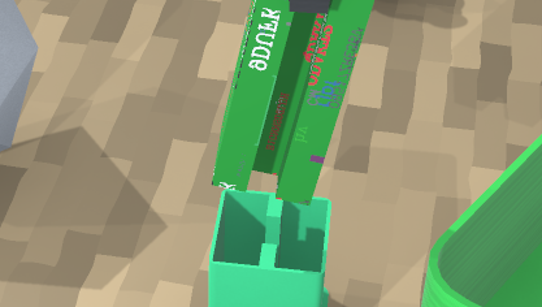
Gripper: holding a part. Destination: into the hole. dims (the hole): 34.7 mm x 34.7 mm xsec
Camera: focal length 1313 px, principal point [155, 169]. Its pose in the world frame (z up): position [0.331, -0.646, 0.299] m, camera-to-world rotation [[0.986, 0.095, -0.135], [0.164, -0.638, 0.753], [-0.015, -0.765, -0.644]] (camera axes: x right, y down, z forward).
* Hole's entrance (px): [271, 230]
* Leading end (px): [264, 163]
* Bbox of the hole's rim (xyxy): [212, 191, 328, 271]
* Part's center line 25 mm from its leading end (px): [281, 101]
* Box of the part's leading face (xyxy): [212, 125, 314, 203]
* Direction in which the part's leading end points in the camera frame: [-0.15, 0.74, 0.66]
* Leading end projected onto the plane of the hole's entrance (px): [261, 235]
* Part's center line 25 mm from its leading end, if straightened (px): [267, 99]

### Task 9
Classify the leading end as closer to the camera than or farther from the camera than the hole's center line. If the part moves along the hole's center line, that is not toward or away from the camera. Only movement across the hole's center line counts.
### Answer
Closer

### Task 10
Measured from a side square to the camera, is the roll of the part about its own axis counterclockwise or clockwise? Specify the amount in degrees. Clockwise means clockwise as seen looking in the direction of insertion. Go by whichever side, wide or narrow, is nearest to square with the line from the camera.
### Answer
5° counterclockwise

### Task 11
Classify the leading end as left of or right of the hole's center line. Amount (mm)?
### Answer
3.3 mm left

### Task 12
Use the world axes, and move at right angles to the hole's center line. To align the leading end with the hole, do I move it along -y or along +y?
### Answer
+y

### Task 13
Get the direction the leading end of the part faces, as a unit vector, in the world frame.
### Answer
[-0.17, 0.00, -0.99]

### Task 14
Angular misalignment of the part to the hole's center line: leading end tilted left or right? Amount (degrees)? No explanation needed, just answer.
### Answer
10° left

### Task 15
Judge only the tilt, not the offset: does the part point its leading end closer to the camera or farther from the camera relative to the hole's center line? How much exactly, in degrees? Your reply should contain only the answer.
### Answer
1° farther

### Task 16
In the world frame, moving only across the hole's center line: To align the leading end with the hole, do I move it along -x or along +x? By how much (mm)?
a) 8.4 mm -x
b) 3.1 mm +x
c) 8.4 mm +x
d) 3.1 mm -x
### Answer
b

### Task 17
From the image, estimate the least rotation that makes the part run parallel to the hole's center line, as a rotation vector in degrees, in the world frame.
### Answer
[0, -10, 0]
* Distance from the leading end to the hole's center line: 4.5 mm
